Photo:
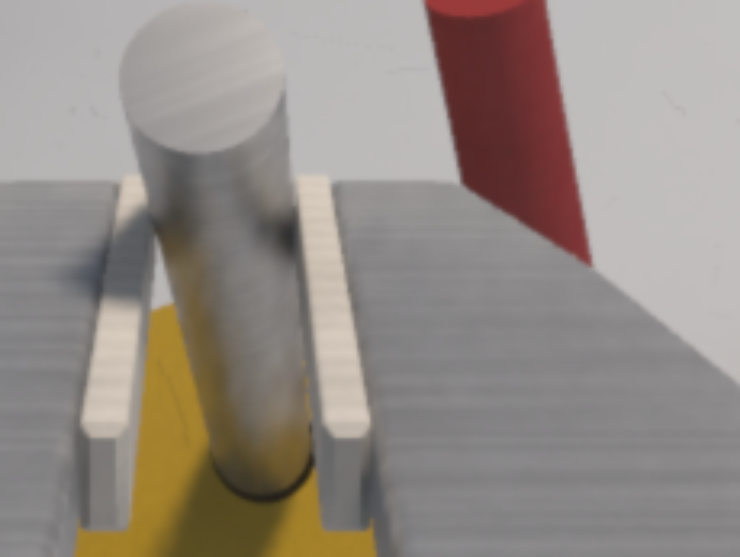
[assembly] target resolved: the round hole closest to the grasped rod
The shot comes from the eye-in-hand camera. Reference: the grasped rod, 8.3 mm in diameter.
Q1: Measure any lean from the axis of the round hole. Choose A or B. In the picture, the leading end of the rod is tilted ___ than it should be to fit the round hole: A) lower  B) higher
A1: A
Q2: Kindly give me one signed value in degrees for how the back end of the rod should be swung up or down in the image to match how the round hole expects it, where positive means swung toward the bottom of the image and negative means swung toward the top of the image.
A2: +2°
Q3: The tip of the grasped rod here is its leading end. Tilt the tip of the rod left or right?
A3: Left
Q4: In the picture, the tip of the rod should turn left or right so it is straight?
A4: left
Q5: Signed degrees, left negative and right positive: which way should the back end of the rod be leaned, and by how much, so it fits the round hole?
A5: +3°
